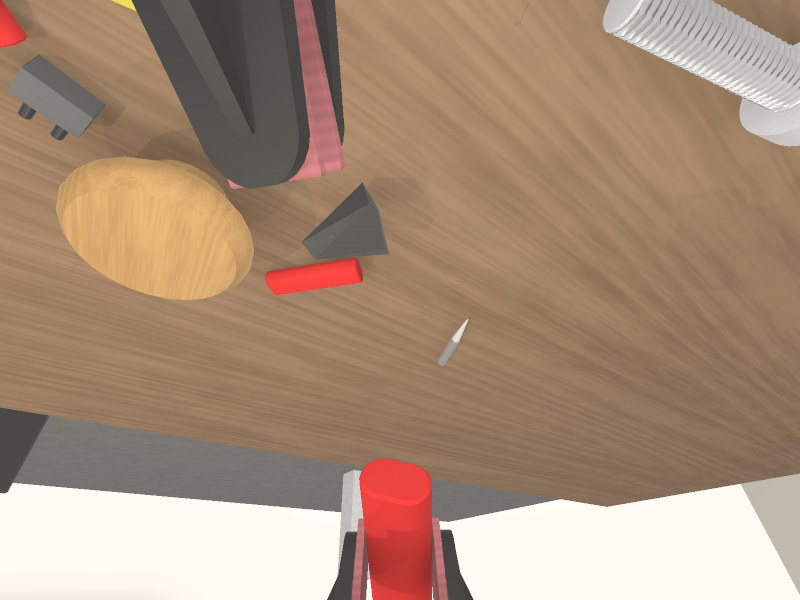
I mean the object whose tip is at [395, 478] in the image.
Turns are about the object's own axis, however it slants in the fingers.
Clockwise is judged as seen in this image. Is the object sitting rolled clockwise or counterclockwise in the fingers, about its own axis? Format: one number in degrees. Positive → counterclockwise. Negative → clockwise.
-19
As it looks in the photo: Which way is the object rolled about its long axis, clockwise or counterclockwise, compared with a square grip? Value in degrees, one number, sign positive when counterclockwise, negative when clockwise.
-19
